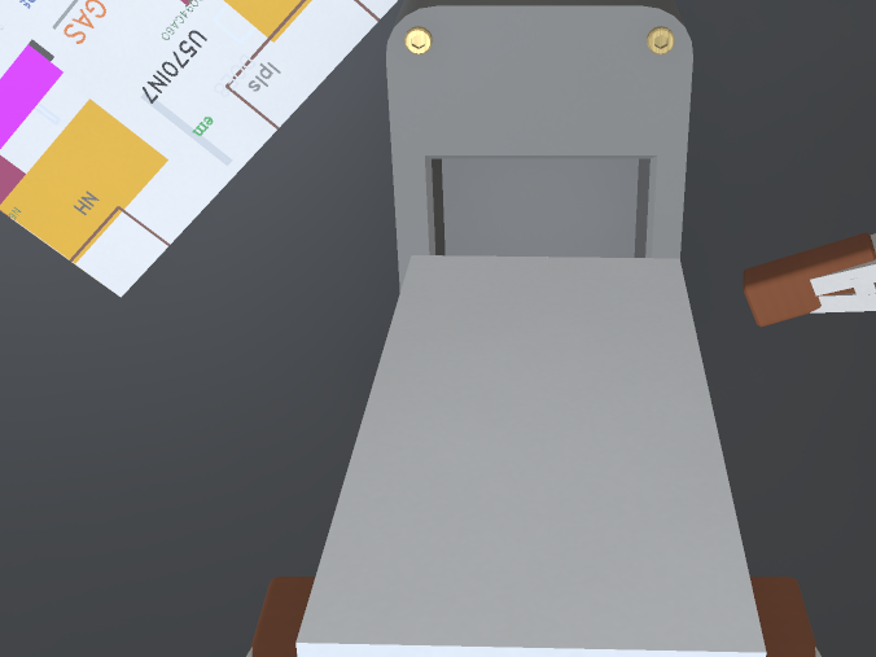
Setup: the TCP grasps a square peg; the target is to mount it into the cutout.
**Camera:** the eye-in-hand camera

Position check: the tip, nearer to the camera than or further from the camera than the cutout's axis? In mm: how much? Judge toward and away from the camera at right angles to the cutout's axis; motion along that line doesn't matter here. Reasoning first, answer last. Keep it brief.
Tip at (544, 372), cutout at (540, 257)
Gap along the axis ≈ 40.6 mm
Pushed straight in, it lands at (542, 238)
Its miss has a component of 19.2 px nearer to the camera
Scale that way ≈ 5.01 px/mm
Offset = 19.2 / 5.01 = 3.8 mm
Answer: 3.8 mm nearer
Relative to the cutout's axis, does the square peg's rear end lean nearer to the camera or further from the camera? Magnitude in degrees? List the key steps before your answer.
If it were straight, the square peg would be seen about 35° from end-on
It's seen about 32° from end-on
Its rear end leans 35 - 32 = 3° nearer to the camera, so its tip points further from the camera
Answer: 3° nearer
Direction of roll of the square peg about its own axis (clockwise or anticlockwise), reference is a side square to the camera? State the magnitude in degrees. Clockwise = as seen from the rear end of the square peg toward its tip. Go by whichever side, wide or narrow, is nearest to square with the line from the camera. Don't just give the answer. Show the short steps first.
Across its tip, its midline runs from (416, 370) to (673, 374)
Square to the camera, that would run from (416, 367) to (672, 376)
So it's rolled about 1° anticlockwise
Answer: 1° anticlockwise
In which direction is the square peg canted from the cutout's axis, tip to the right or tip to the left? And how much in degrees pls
1° right
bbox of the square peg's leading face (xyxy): [411, 255, 679, 479]
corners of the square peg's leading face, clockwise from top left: (411, 255), (679, 258), (666, 479), (421, 475)
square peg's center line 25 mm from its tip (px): (540, 483)
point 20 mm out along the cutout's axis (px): (541, 317)
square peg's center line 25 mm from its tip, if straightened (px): (546, 491)
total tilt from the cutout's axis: 3°
